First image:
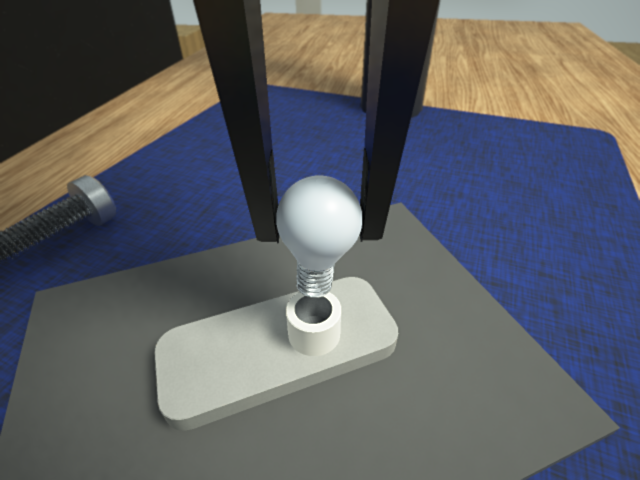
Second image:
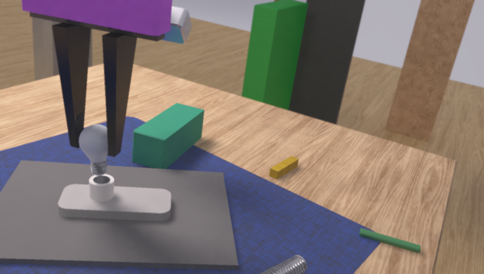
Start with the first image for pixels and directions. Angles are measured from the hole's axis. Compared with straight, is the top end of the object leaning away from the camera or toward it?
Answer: Away

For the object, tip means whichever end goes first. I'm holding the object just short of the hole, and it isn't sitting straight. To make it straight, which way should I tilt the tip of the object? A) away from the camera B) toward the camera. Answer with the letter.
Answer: A

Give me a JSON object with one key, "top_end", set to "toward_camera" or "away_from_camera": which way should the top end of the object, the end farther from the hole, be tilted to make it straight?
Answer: {"top_end": "toward_camera"}

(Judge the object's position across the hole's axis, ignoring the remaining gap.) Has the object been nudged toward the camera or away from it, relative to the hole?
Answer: Away from it

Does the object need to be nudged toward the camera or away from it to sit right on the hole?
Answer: Toward it

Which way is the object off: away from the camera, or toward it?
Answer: away

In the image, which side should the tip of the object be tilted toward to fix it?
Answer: Right

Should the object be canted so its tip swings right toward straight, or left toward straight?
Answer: Right
